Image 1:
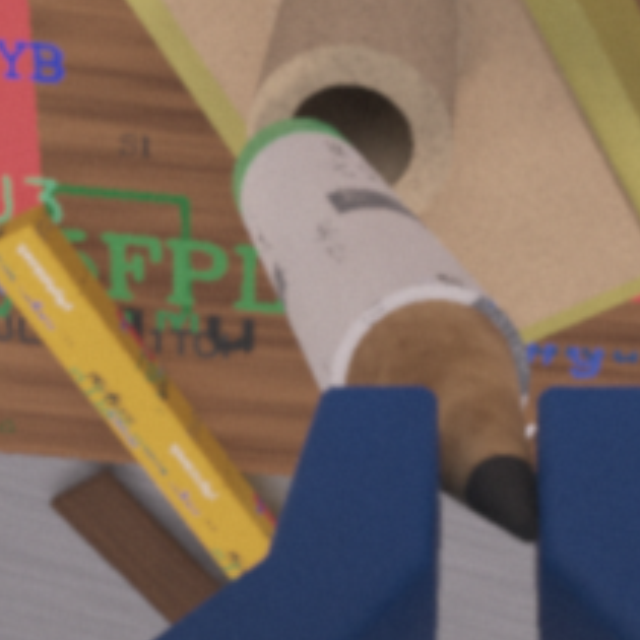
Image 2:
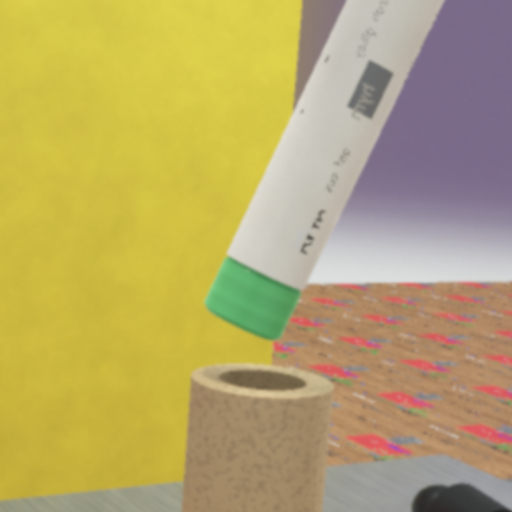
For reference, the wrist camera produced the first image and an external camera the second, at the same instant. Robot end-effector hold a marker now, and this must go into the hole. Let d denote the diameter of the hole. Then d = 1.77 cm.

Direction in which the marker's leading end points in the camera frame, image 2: [-0.43, 0.89, 0.12]
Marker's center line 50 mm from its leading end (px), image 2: (349, 96)
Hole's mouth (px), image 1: (350, 143)
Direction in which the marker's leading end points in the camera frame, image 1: [-0.24, -0.34, 0.91]
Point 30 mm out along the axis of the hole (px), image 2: (275, 230)
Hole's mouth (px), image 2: (262, 380)

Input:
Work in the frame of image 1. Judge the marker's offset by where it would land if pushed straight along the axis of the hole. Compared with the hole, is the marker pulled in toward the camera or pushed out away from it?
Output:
Pushed out
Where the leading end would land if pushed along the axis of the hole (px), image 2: (236, 373)
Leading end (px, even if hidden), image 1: (296, 181)

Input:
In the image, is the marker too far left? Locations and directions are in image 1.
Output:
Yes
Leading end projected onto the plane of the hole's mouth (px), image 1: (303, 146)
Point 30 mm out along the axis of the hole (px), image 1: (333, 252)

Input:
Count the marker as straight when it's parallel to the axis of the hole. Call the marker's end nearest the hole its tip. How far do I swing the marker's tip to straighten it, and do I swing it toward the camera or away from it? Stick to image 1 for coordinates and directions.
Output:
19°, toward the camera
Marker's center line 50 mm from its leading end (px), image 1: (358, 274)
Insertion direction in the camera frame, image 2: [-0.08, 0.98, 0.20]
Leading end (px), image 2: (240, 324)
